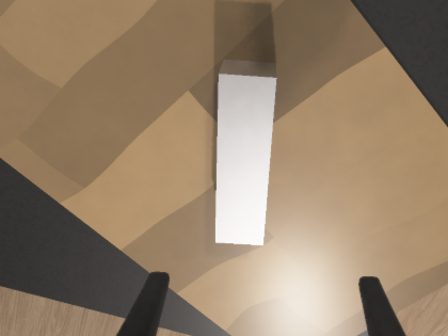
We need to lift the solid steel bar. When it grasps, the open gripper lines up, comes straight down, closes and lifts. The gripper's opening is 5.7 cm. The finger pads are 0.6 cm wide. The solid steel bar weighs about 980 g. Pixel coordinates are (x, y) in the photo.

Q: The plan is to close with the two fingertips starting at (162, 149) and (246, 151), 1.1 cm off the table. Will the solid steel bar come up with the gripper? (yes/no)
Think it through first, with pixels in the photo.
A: Way in: a finger hits the solid steel bar at (247, 161).
Answer: no
